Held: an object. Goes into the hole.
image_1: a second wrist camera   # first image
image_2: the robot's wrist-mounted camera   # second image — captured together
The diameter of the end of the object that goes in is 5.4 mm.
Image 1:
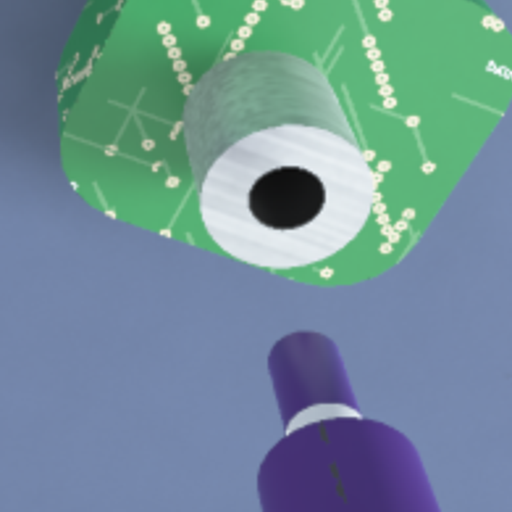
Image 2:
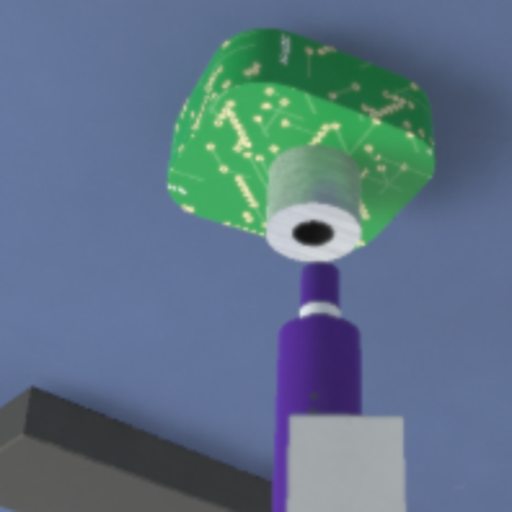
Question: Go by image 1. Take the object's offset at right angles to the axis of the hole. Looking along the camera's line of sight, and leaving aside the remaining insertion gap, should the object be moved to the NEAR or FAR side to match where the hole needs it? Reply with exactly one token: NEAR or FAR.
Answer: NEAR

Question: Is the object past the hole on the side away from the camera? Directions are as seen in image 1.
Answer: Yes

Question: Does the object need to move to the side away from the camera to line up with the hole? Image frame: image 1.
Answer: No

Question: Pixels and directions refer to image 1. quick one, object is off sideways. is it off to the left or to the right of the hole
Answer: to the left

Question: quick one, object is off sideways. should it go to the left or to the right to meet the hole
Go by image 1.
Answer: to the right
